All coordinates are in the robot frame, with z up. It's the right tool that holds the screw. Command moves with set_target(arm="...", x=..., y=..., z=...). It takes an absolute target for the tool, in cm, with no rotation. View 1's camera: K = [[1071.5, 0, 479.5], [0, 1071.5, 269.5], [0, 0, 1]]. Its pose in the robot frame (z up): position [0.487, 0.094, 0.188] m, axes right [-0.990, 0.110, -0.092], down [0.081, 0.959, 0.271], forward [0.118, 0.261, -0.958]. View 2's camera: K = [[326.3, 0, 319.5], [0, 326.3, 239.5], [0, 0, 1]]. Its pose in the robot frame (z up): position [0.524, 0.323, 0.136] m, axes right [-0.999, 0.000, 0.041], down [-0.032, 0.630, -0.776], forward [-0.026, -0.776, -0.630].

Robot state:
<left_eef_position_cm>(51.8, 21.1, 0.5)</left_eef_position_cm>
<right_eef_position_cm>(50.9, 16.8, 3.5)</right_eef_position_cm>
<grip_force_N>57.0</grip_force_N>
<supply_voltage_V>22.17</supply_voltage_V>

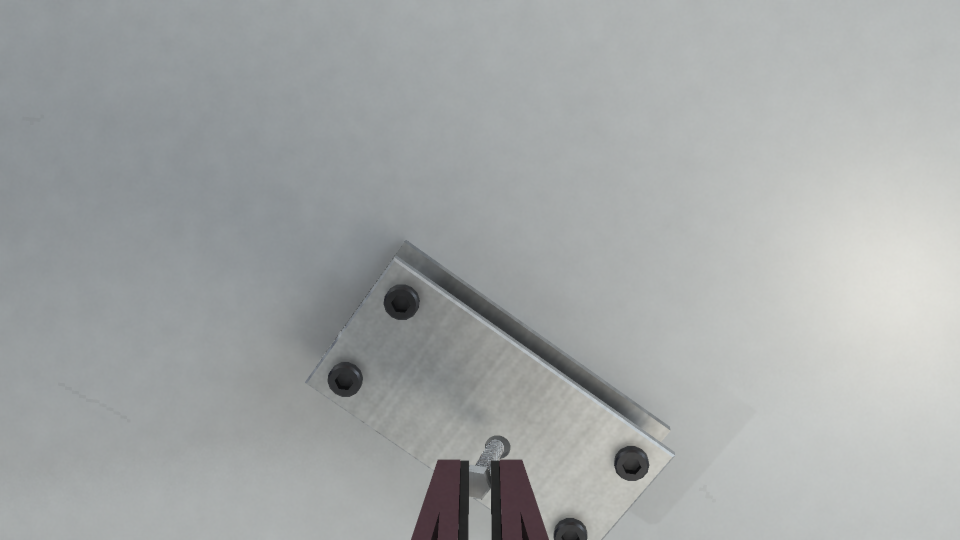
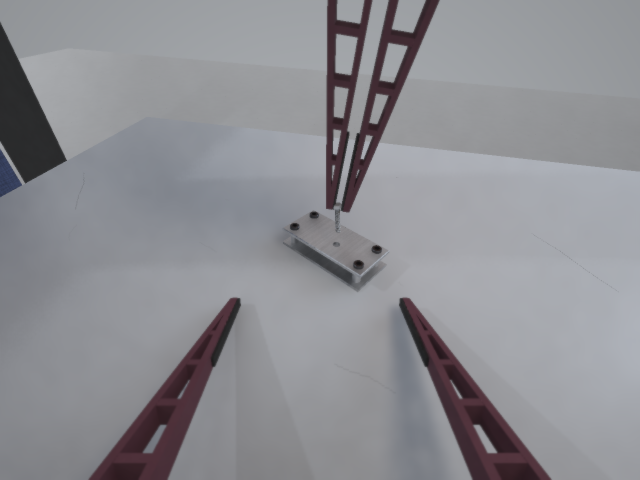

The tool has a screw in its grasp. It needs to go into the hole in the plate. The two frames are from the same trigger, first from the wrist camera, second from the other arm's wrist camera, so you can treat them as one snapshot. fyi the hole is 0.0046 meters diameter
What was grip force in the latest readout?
57.0 N
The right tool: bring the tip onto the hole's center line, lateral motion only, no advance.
set_target(arm="right", x=51.0, y=17.1, z=3.5)
